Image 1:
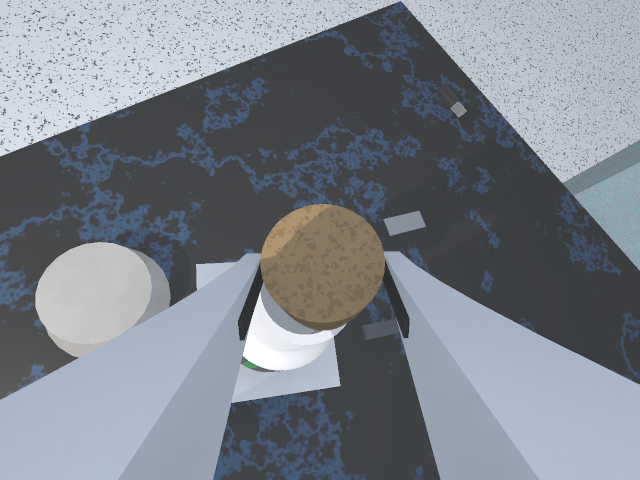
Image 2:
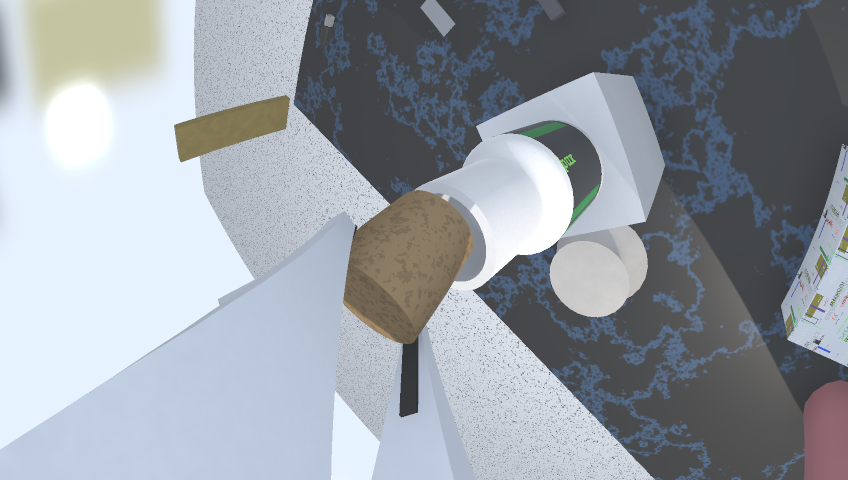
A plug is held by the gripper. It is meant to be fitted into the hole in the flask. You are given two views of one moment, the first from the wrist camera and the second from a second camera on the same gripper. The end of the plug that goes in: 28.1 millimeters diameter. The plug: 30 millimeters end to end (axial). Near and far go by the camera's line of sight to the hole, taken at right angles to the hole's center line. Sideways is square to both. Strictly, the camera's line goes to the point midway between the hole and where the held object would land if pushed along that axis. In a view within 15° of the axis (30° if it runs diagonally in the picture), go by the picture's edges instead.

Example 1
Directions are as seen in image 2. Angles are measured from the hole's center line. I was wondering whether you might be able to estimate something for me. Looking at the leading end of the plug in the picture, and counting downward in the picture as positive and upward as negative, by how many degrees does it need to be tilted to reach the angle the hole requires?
+14°

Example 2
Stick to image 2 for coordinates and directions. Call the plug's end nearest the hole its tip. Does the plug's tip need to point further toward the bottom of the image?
Yes

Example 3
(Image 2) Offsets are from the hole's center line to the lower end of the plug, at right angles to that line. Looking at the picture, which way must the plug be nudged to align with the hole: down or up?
Down

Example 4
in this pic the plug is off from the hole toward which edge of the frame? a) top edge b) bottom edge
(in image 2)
a

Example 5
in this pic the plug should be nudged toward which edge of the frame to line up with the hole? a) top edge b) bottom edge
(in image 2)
b

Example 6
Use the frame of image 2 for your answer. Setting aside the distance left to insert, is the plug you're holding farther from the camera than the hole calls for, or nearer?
Nearer

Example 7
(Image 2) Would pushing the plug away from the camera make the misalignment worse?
No

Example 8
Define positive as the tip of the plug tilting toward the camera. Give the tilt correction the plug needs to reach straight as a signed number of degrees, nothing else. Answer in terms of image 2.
-6
